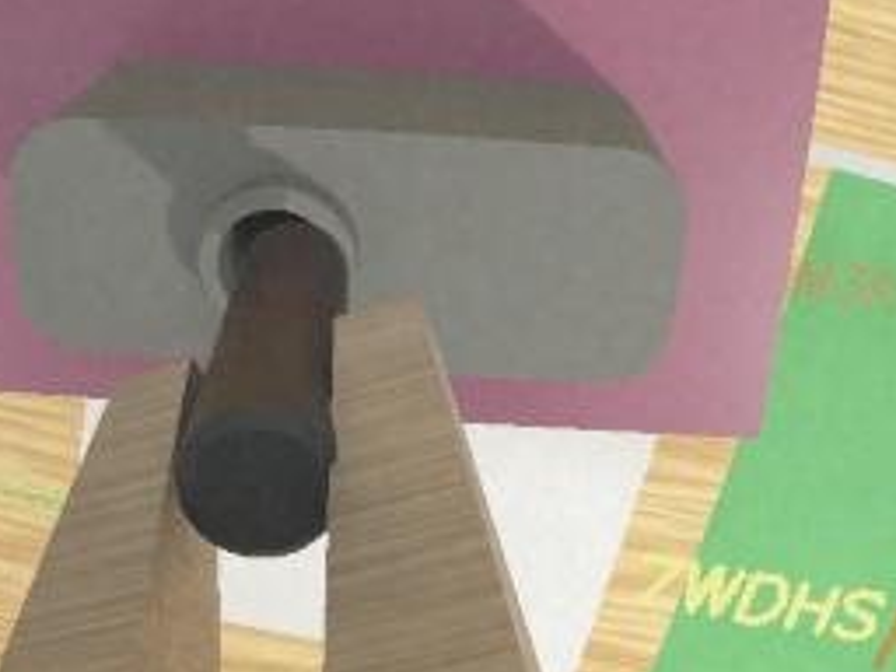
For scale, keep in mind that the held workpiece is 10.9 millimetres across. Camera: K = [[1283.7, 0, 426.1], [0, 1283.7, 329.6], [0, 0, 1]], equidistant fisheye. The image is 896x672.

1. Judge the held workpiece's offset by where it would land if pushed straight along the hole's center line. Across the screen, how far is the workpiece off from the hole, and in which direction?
2 mm to the right

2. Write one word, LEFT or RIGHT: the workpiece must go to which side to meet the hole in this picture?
LEFT

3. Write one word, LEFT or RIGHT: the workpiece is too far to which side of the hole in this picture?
RIGHT

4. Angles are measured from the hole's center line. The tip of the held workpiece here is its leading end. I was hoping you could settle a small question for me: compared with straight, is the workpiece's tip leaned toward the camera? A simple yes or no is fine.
No

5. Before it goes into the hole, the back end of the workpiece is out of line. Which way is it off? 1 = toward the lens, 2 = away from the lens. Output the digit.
1

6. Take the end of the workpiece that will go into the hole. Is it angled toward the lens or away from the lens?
Away from the lens

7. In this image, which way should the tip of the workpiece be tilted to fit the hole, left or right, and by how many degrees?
Right, 2 degrees

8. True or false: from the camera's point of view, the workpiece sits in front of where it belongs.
True
